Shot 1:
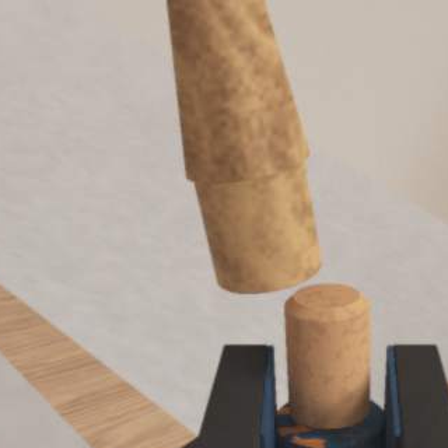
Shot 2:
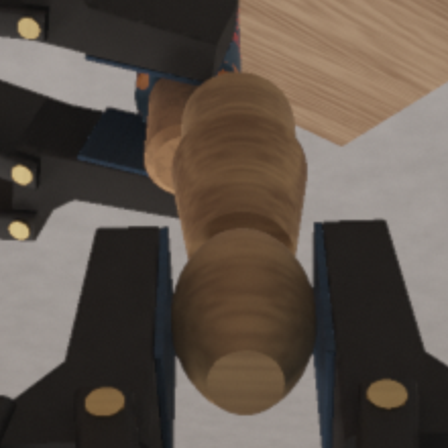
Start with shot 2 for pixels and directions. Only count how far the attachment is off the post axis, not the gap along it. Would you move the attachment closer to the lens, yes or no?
No
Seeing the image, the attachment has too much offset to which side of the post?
The right
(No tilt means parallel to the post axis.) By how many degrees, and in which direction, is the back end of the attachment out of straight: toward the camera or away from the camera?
7.8°, toward the camera
